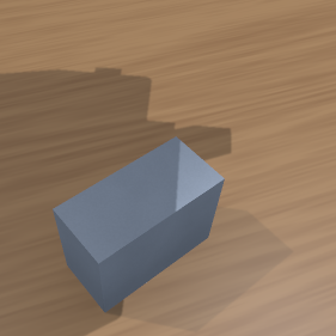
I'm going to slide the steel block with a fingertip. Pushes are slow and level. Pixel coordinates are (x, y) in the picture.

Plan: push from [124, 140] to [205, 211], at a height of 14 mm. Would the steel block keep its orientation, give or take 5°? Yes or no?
No
